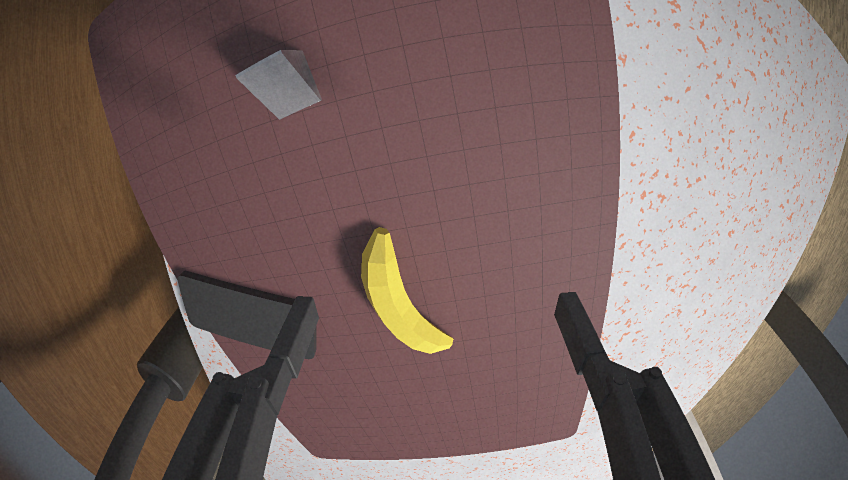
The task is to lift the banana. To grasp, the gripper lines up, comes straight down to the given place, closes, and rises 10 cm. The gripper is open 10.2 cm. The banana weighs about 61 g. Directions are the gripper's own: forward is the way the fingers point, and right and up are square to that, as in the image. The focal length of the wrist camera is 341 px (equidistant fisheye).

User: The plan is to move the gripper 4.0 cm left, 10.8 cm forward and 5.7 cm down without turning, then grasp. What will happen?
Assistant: It's held firmly, and lifts cleanly.

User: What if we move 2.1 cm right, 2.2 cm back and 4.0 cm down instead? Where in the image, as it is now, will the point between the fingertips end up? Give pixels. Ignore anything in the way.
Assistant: (484, 405)

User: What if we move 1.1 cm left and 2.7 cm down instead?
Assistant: (414, 353)

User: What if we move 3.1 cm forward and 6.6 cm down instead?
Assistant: (437, 356)

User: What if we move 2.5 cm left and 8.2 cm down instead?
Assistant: (394, 413)
